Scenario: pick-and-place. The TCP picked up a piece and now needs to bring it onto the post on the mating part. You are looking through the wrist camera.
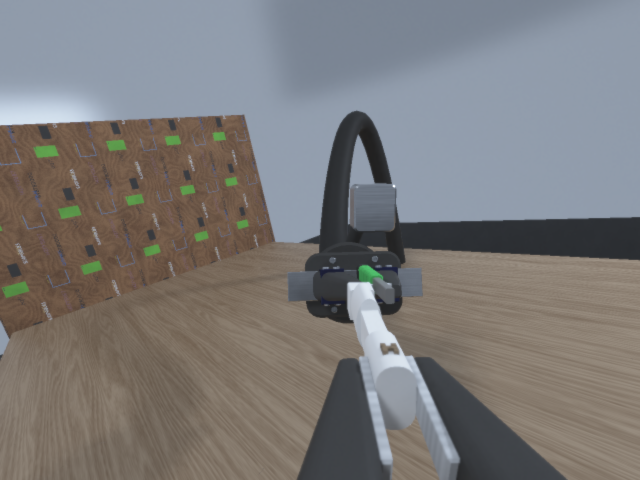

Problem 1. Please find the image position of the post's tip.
[390, 296]
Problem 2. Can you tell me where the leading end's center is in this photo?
[358, 296]
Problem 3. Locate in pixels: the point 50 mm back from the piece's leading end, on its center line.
[377, 348]
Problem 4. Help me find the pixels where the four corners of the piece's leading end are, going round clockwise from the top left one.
[347, 282], [370, 282], [369, 309], [347, 310]
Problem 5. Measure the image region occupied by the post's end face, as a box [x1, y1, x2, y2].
[385, 288, 394, 304]
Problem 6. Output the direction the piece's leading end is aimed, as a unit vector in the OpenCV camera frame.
[0.01, -0.17, 0.99]
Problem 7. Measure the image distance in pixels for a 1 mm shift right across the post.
2.0
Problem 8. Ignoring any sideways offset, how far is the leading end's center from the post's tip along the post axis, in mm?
2 mm
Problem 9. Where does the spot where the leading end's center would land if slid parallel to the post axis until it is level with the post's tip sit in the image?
[358, 295]
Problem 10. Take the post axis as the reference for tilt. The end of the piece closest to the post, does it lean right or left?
It leans right.
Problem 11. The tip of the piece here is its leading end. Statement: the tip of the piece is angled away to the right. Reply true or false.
true
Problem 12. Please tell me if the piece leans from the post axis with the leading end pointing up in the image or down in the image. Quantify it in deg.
up, 4 deg
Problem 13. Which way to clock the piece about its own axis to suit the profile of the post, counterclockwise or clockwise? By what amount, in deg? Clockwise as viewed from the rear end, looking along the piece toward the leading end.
0 deg
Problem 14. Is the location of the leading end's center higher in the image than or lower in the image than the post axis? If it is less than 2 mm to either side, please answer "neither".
neither
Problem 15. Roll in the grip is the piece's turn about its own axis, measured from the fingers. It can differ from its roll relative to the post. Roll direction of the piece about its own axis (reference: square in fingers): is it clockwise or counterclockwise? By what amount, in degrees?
0 deg
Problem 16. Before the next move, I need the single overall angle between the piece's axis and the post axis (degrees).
6 deg
